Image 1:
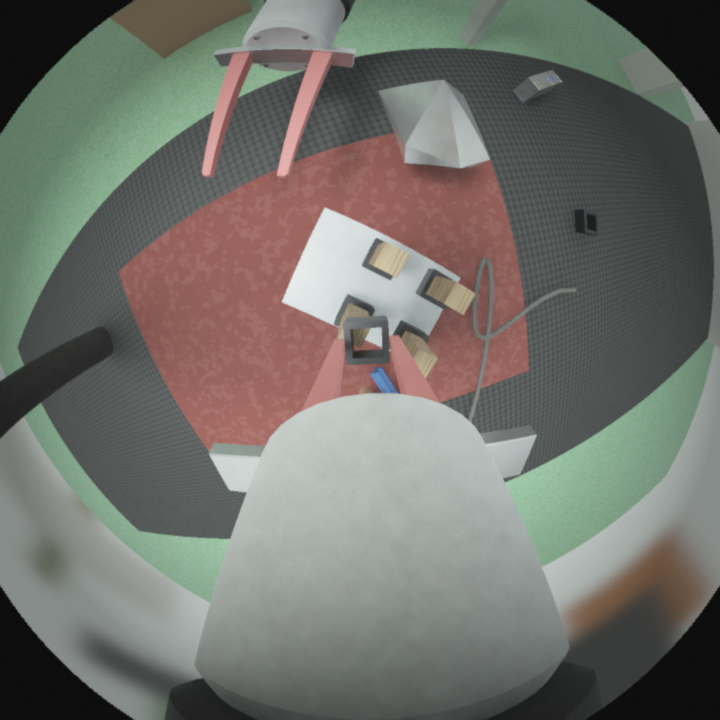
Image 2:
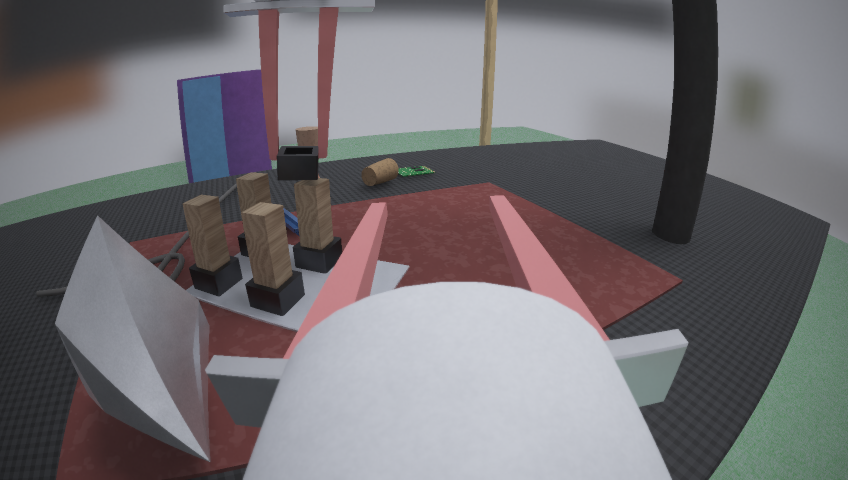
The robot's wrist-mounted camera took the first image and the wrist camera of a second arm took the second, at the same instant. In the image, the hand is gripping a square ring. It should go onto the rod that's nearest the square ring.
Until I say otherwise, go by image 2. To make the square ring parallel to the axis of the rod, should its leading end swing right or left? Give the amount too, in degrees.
4° right
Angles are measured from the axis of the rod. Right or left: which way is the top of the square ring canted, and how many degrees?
Right, 4 degrees
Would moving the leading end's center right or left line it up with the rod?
Right
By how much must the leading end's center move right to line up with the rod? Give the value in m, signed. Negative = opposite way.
0.0090
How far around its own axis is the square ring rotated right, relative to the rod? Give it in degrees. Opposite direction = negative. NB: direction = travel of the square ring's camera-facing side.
30
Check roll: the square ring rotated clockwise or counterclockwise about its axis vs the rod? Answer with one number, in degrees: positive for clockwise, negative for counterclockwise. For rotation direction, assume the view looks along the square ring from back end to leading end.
-30
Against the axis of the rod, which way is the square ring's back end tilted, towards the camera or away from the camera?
Towards
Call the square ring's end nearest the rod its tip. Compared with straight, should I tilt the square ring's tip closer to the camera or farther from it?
Closer to the camera.
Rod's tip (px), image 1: (354, 332)
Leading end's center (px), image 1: (367, 336)
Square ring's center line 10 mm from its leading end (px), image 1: (367, 340)
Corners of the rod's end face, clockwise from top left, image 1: (348, 315), (371, 326), (360, 348), (337, 338)
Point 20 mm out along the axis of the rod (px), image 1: (354, 340)
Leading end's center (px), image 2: (298, 174)
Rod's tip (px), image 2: (311, 181)
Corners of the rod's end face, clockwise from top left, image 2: (293, 184), (307, 177), (329, 178), (315, 186)
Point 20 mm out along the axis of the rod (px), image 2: (309, 154)
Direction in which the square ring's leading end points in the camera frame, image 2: [-0.10, 0.90, 0.43]
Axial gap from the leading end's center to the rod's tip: 0.0058 m
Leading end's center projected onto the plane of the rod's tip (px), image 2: (299, 181)
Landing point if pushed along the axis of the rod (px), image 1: (367, 333)
